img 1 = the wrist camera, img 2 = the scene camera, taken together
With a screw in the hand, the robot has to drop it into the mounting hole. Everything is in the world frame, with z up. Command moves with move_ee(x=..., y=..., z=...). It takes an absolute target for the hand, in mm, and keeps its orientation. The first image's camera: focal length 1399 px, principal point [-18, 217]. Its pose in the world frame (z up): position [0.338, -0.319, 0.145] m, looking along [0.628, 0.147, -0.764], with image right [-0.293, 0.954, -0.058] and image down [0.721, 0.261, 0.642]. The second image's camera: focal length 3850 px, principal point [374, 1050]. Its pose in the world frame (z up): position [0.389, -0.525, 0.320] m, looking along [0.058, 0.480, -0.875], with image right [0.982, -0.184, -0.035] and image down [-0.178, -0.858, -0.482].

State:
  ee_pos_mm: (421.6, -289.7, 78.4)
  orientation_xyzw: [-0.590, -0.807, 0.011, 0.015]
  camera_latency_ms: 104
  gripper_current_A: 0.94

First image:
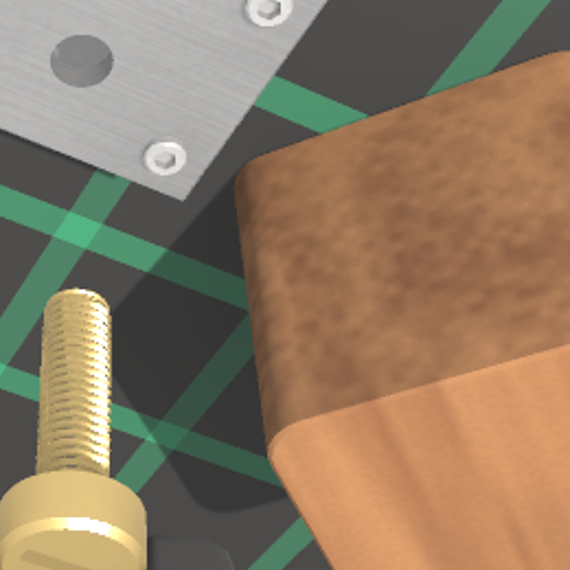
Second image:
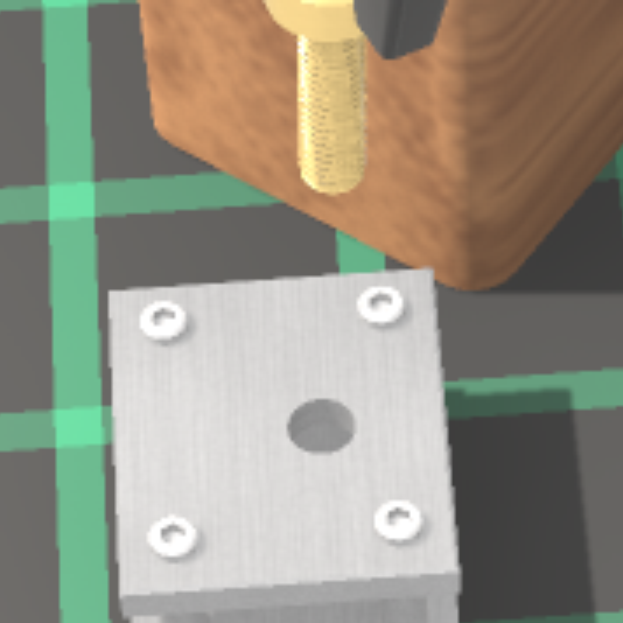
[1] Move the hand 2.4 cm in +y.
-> move_ee(x=421.6, y=-265.7, z=78.4)
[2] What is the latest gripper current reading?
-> 0.94 A
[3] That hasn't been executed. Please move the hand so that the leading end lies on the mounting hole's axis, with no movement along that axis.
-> move_ee(x=418.8, y=-290.4, z=78.4)
